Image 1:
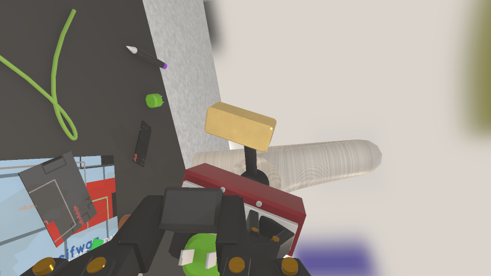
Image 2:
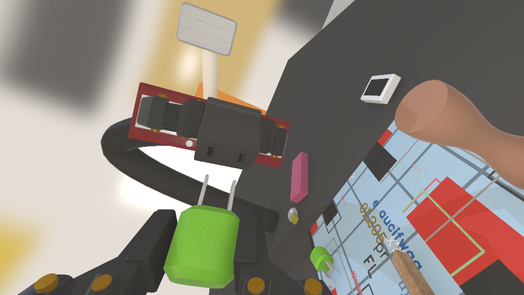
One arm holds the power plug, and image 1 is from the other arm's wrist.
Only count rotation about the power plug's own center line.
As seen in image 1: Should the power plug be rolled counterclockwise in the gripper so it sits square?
no
